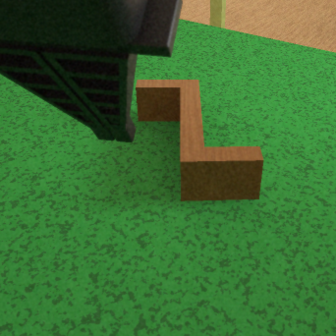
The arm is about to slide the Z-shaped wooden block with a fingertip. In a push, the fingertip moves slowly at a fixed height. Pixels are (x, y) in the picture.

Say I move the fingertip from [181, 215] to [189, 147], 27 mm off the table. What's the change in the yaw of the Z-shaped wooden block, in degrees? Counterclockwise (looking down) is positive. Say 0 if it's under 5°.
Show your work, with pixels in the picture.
In the picture, it goes mostly up.
The center of mass is at [190, 132]. Projected to the push's height, it's at [191, 120].
The push's line passes through the center of mass.
Pushing up, through the center of mass, slides it with almost no turn.
Answer: 0
